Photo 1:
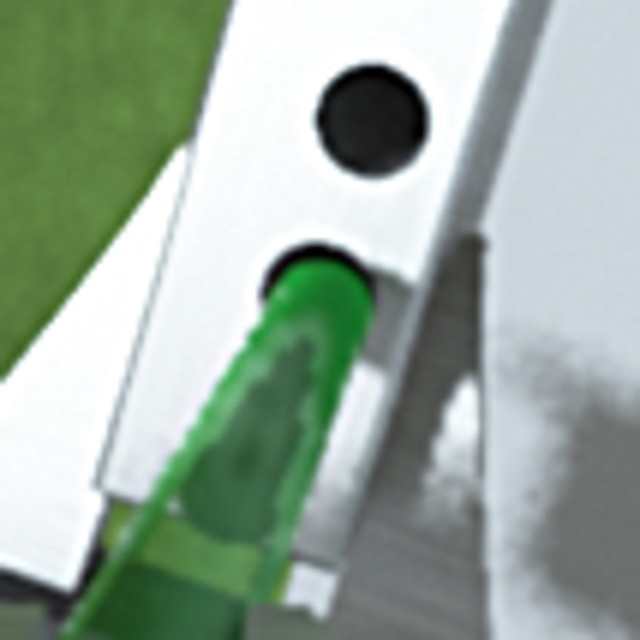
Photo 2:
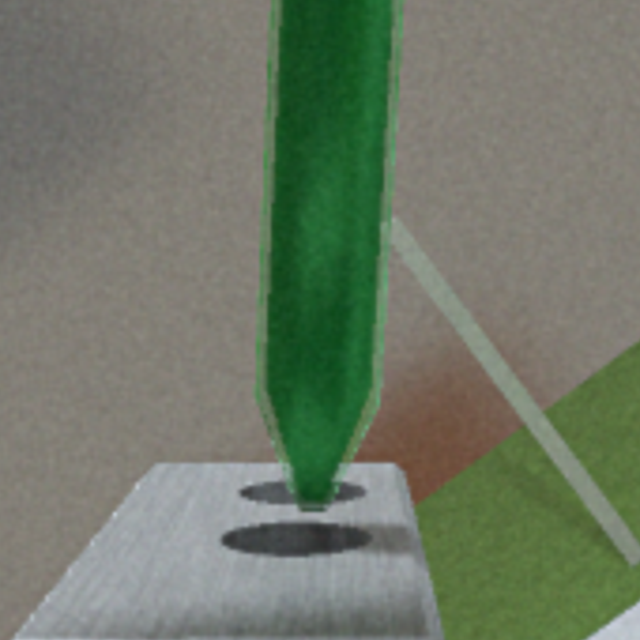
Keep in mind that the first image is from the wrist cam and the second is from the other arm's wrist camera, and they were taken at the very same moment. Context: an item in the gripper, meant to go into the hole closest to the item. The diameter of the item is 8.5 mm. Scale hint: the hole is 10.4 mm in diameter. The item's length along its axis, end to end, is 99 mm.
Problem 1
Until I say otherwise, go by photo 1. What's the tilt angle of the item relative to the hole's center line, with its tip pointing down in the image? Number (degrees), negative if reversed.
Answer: -1
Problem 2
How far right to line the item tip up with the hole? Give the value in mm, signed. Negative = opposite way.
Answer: -1
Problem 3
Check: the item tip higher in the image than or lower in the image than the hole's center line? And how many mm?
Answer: higher, 1 mm
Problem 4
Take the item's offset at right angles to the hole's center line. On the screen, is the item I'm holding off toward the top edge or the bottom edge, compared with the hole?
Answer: top
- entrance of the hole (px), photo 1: (317, 298)
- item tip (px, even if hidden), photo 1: (330, 293)
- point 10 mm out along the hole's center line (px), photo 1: (297, 322)
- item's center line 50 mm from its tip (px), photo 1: (248, 460)
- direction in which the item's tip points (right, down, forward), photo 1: [0.08, -0.19, 0.98]
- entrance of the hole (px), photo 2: (296, 538)
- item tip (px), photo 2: (312, 509)
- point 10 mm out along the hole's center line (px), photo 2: (294, 392)
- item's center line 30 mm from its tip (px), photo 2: (334, 54)
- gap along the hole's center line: 2 mm
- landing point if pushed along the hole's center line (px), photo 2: (312, 534)
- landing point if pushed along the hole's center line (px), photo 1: (333, 289)
